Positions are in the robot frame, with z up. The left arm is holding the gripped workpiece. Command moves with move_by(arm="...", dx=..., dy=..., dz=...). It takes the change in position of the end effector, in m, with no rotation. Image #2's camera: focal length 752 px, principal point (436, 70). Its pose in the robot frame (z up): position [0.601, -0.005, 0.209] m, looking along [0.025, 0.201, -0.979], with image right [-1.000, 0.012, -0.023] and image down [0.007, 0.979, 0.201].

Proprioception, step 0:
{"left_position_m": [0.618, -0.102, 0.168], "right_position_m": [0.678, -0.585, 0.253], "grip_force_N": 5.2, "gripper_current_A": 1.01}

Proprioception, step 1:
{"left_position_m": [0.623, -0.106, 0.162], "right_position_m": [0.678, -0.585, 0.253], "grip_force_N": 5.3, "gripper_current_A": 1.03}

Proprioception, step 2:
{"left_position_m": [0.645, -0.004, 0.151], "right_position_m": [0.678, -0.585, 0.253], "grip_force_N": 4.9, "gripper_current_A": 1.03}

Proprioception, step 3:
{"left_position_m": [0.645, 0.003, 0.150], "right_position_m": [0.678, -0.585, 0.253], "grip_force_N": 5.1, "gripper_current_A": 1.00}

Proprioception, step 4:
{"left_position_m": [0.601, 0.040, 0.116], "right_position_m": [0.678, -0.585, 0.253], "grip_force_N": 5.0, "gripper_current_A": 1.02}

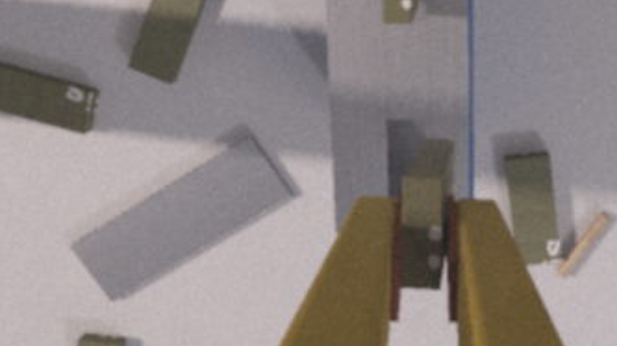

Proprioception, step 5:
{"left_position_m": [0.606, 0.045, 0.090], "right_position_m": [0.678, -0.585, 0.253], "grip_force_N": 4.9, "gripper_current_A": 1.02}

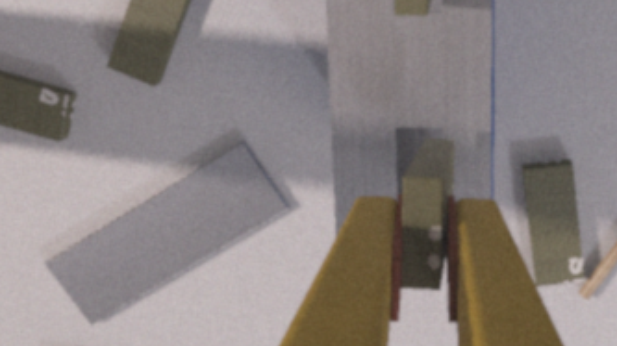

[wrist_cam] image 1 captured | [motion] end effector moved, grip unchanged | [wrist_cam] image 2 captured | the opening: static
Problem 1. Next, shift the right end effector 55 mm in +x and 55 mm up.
move_by(arm="right", dx=0.055, dy=0.000, dz=0.055)
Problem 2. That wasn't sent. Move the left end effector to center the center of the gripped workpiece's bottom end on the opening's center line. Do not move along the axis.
move_by(arm="left", dx=0.004, dy=0.002, dz=0.000)
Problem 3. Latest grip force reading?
4.9 N
